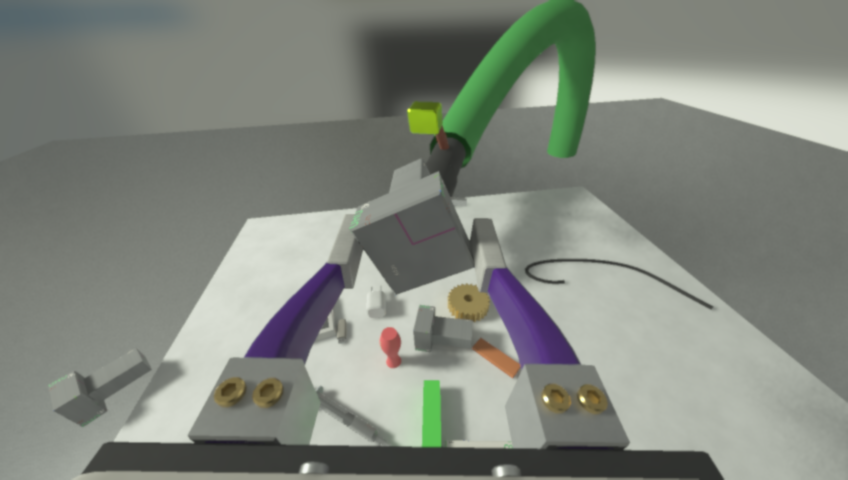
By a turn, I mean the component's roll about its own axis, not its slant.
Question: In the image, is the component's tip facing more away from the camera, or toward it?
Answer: Away
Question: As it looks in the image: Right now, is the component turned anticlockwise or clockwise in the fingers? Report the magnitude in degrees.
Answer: 27° anticlockwise
